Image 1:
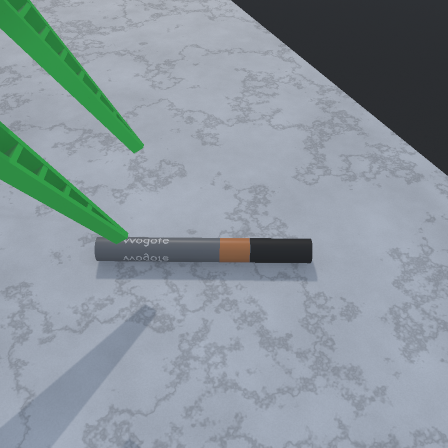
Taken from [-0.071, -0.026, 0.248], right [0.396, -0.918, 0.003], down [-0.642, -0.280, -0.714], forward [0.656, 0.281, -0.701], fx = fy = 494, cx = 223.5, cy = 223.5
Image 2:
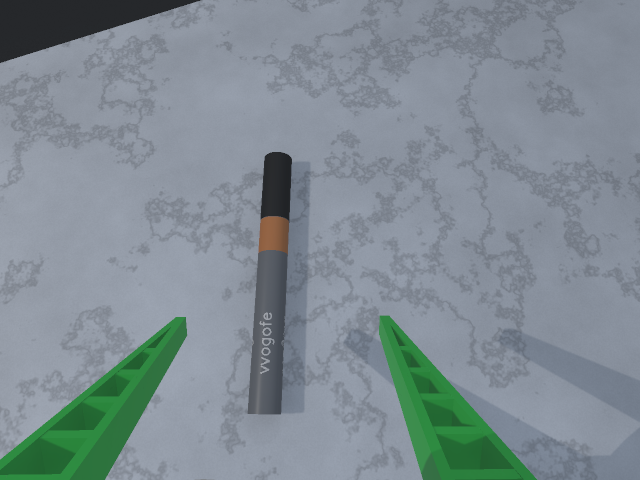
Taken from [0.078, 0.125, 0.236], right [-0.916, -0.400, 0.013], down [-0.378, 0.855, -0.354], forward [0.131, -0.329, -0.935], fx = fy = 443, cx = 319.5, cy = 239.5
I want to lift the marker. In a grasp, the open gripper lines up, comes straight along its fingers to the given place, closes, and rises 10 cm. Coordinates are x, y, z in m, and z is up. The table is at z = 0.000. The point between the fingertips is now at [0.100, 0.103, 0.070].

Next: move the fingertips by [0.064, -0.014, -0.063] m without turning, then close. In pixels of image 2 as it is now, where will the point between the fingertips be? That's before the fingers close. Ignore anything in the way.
[194, 273]

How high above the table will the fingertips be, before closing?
0.007 m

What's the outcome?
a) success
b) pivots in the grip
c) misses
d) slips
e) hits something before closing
e

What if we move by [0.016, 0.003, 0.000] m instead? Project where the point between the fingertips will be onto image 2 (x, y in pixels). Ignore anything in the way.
[241, 314]

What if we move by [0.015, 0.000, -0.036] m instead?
[259, 326]

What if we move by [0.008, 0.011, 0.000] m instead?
[251, 343]

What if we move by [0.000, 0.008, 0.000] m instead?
[273, 345]
